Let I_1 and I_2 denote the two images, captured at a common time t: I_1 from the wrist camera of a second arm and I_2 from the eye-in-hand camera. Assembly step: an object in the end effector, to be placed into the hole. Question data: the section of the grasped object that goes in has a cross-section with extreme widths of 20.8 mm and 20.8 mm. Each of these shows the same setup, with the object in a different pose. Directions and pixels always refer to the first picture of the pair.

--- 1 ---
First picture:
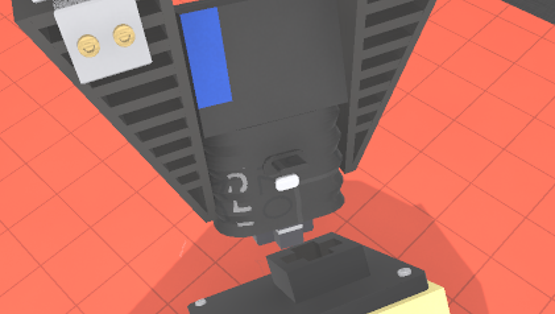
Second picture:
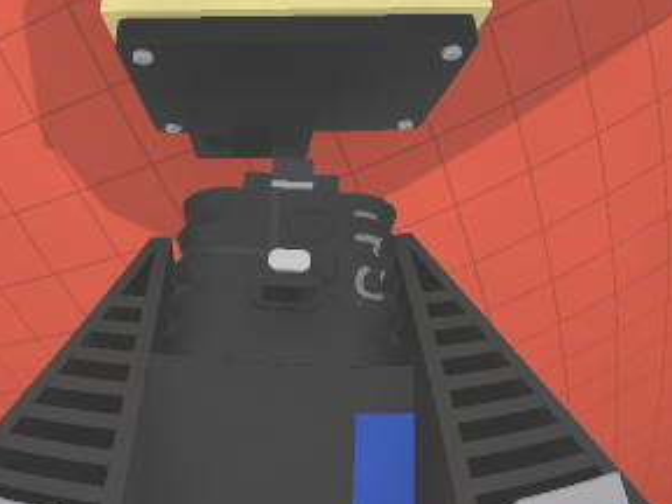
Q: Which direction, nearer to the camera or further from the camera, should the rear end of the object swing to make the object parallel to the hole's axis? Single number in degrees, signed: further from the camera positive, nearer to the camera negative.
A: +17
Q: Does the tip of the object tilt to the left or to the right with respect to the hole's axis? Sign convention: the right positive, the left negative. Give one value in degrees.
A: -8
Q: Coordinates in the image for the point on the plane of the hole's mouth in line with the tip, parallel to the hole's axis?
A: (290, 260)

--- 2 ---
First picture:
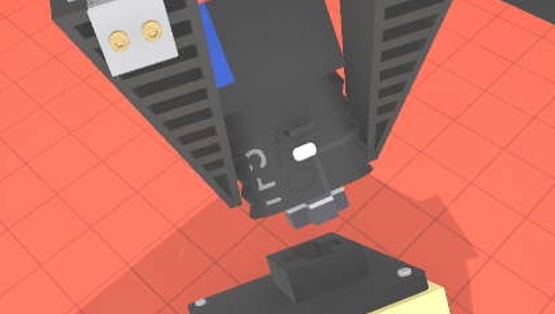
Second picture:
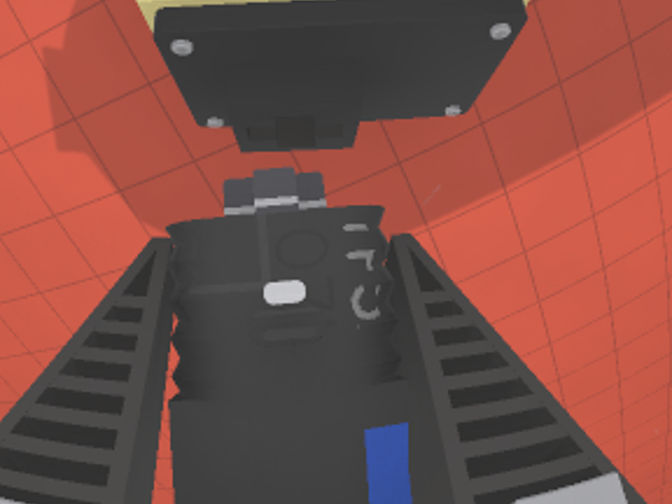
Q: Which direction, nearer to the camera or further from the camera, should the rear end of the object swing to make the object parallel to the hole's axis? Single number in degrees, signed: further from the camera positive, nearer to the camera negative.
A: +1
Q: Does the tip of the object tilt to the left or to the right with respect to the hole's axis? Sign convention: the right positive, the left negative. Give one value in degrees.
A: +4
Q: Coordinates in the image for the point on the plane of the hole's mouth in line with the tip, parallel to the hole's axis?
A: (328, 247)

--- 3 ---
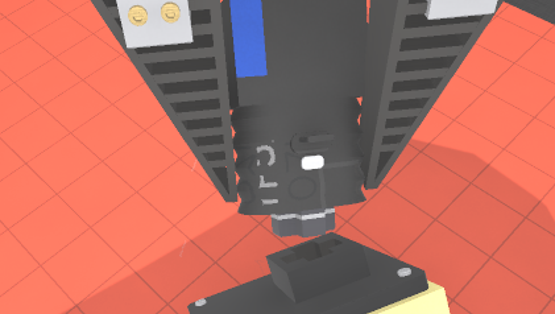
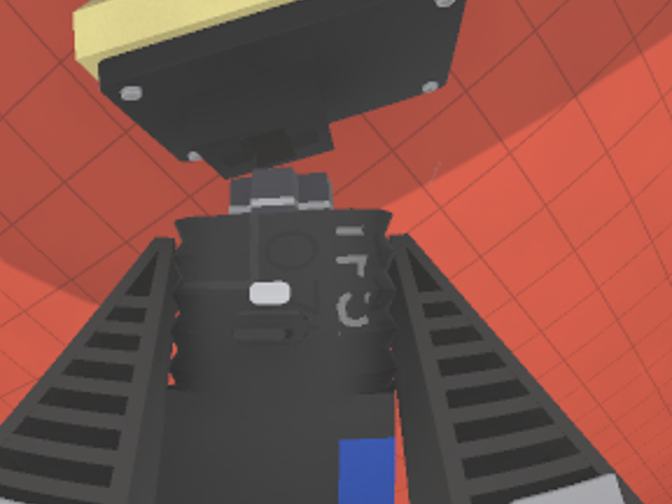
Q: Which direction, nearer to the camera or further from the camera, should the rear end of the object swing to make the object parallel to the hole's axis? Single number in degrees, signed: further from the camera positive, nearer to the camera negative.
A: -3
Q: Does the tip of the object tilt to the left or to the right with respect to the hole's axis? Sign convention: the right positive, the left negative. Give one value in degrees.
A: -12
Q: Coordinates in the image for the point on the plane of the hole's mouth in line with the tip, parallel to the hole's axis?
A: (309, 252)

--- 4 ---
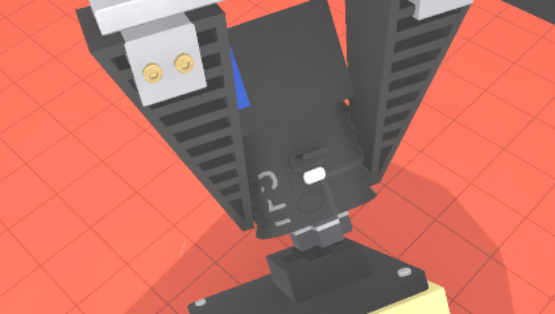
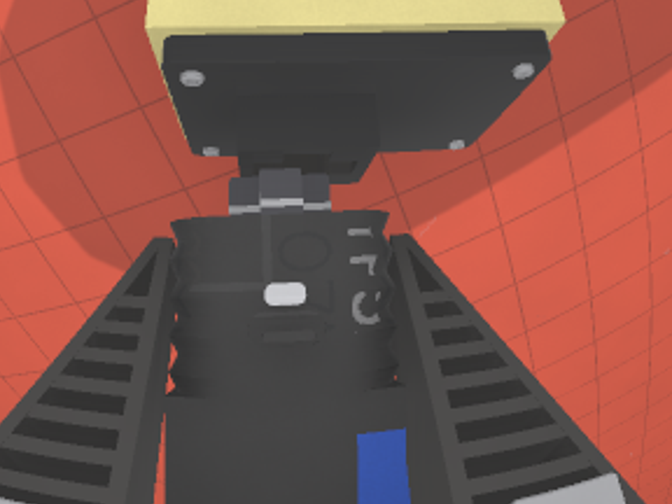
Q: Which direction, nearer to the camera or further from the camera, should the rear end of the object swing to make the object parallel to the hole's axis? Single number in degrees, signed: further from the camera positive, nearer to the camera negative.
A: -1
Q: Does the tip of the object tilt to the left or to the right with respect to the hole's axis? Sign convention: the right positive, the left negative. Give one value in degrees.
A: +2
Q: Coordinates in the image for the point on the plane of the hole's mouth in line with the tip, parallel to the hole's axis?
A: (325, 245)

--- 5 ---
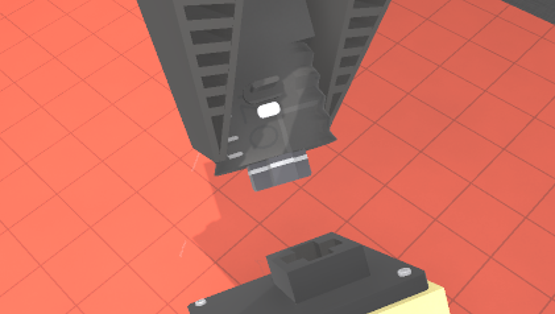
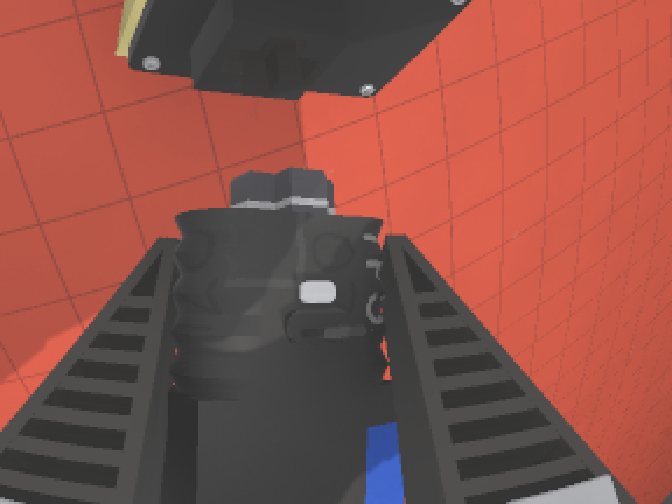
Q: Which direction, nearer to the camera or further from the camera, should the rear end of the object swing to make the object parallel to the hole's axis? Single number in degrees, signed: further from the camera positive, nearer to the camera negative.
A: -9
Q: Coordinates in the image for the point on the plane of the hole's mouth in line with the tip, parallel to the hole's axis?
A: (301, 249)
